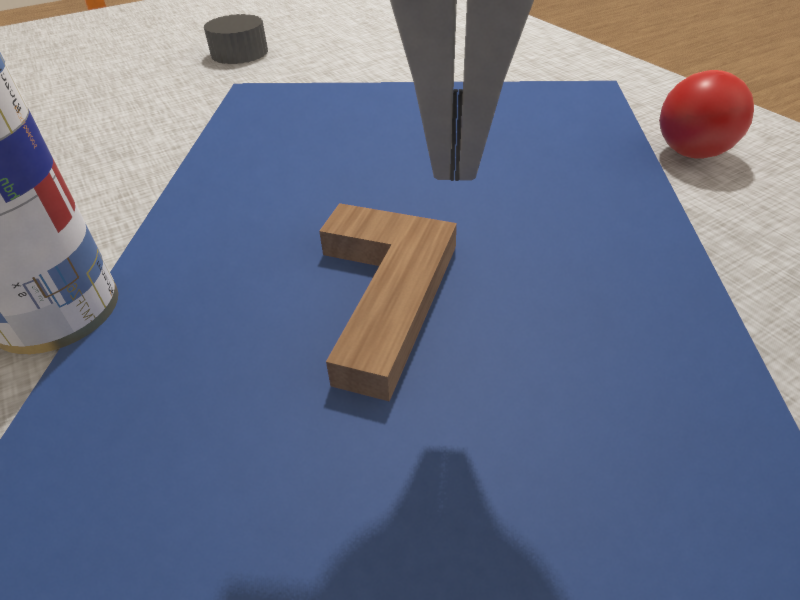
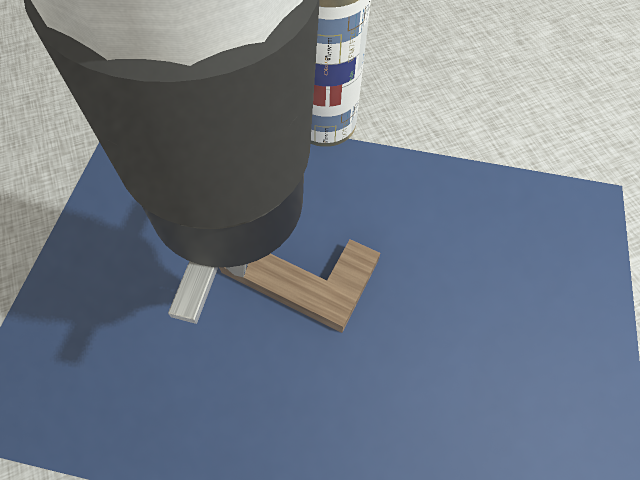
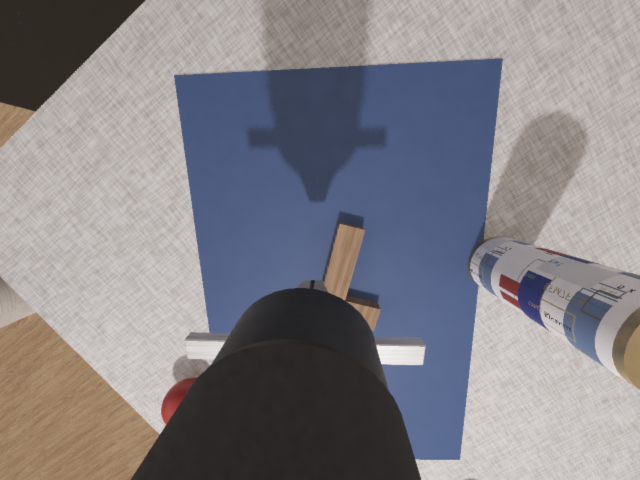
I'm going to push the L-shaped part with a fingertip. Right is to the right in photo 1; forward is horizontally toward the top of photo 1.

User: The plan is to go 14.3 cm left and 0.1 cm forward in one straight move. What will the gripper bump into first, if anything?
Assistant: The can
